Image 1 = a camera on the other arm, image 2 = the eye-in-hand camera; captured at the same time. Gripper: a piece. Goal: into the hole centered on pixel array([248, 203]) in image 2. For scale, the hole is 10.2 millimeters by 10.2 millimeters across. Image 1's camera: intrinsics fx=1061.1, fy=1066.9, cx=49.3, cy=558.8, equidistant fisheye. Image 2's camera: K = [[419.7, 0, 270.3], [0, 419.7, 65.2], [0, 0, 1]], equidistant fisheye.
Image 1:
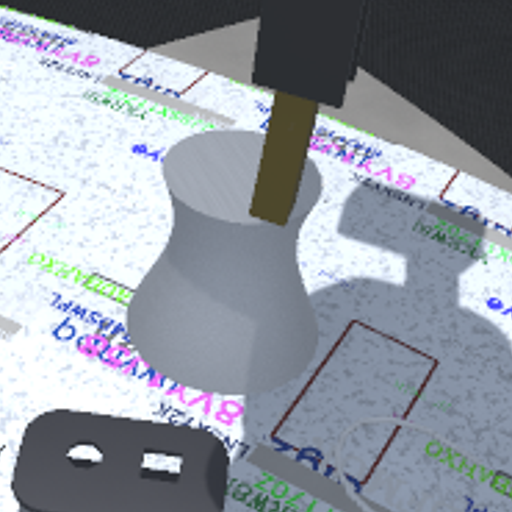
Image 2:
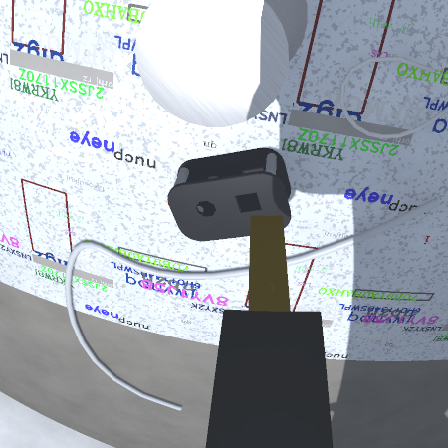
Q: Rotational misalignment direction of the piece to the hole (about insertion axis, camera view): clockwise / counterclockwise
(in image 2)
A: clockwise
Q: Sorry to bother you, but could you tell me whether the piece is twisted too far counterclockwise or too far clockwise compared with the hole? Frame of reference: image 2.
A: Clockwise
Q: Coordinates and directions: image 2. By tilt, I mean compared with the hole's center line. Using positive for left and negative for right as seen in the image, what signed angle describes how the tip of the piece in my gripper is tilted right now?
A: 3°
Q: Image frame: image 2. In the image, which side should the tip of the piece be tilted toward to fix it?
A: Right
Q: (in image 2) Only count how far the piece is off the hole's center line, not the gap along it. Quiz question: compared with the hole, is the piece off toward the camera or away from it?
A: Toward it
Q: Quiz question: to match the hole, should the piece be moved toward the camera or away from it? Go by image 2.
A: Away from it
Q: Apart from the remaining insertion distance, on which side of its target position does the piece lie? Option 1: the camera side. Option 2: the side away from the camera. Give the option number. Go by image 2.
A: 1
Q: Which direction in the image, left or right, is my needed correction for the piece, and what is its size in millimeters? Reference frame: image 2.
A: Left, 7.5 mm
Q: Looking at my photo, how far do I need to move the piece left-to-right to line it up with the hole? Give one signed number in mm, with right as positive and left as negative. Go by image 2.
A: -7.5 mm
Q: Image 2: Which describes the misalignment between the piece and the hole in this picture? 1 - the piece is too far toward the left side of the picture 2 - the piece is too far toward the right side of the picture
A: 2
